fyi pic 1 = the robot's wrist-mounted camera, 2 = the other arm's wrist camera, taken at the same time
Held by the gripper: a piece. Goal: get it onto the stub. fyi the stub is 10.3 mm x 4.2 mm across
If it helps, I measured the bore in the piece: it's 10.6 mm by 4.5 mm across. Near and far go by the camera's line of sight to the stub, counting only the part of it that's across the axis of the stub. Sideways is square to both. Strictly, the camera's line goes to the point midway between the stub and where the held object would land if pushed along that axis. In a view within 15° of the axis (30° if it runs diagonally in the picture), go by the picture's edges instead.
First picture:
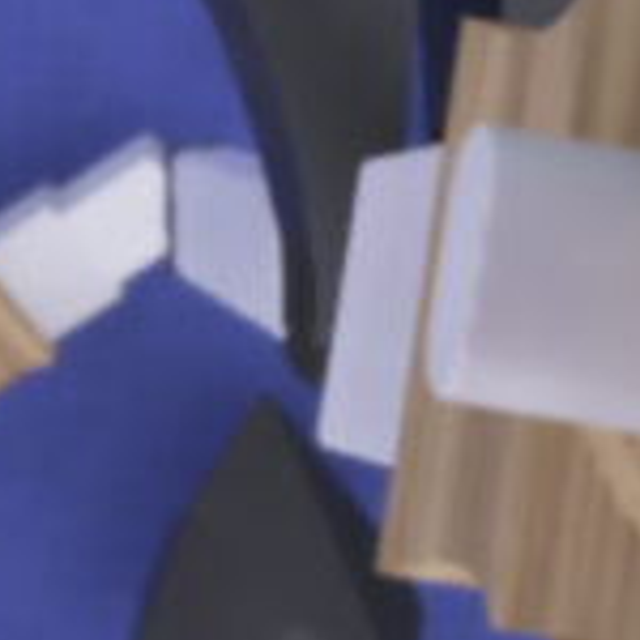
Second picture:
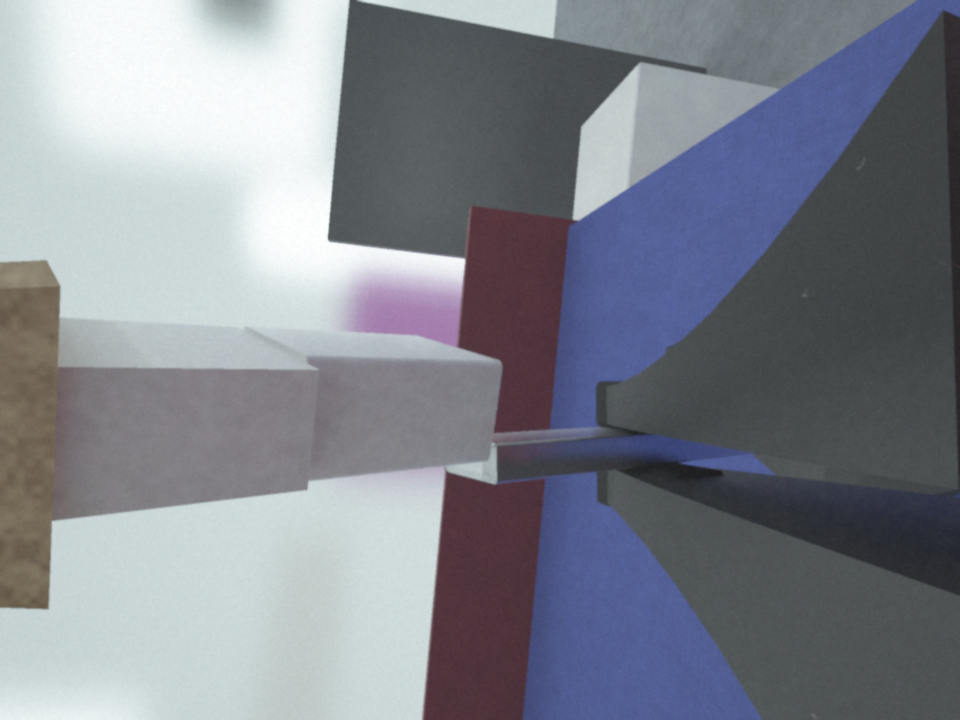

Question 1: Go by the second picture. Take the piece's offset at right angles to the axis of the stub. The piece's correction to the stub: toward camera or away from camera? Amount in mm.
Away from camera, 4 mm.
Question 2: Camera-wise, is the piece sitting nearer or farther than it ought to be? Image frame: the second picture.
nearer
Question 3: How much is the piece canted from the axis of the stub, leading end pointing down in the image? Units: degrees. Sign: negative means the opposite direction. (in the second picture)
-1
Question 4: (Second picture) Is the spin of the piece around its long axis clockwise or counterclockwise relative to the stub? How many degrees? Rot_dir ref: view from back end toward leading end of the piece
13° clockwise
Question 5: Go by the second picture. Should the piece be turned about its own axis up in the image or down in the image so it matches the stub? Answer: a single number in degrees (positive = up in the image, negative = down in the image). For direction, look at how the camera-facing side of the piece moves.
13
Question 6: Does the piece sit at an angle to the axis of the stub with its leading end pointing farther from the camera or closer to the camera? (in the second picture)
Farther
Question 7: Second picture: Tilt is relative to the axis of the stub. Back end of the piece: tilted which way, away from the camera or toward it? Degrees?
Toward the camera, 6°
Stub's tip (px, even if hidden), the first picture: x=536, y=356
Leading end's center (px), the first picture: x=424, y=314
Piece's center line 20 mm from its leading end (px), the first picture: x=529, y=320
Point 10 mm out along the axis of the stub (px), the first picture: x=592, y=380
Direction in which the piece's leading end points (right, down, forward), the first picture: [-0.17, 0.13, 0.98]
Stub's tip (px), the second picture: x=462, y=459
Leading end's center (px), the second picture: x=449, y=393
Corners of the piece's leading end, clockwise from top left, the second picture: x=415, y=334, x=505, y=361, x=491, y=463, x=405, y=418
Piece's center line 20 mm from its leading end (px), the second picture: x=249, y=396
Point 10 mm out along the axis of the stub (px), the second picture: x=376, y=466
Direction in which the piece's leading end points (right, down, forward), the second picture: [0.78, 0.02, 0.62]
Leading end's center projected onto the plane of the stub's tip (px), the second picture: x=477, y=392
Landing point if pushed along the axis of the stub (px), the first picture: x=409, y=307
